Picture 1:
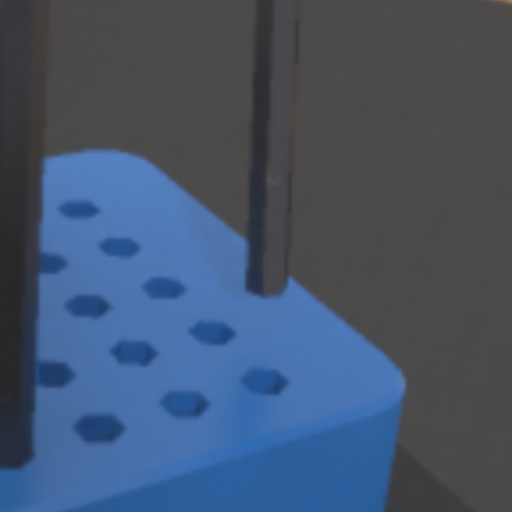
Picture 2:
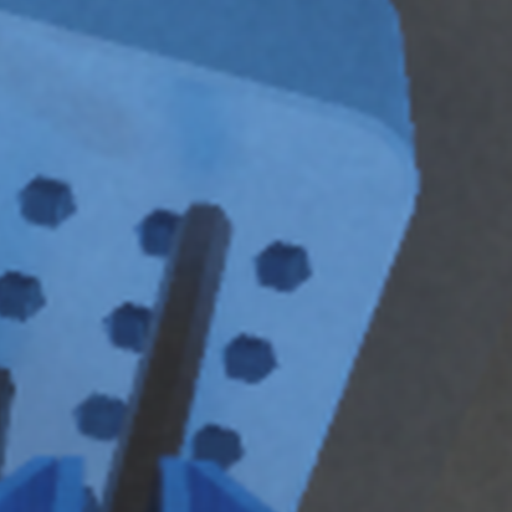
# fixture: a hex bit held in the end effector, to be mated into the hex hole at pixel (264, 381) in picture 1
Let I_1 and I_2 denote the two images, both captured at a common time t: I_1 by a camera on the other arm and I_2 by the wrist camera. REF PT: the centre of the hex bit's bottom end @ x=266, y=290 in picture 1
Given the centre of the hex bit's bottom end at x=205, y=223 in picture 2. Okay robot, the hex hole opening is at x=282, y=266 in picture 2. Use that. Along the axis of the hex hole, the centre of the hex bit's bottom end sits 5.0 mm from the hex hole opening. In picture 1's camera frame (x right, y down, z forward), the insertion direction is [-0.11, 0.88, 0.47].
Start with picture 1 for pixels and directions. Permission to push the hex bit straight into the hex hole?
Not yet. Swing the hex bit's back end 4° right and 5° to the near side, pivoting on its leading end. Twist it 15° clockwise, as seen from its back end. Shift the hex bit 0.9 mm right and 9.0 mm to the near side. Then guide it straight in.
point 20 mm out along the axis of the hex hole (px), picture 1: x=286, y=198
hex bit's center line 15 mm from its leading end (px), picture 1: x=272, y=150
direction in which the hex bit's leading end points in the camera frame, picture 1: [-0.04, 0.92, 0.39]
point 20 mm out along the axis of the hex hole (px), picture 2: x=285, y=407
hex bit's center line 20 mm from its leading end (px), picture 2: x=171, y=356
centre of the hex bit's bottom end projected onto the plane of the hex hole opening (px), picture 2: x=206, y=191
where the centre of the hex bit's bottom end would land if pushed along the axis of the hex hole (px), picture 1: x=261, y=332
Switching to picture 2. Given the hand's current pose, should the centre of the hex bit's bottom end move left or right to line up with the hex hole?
right
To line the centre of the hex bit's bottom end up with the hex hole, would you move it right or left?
right
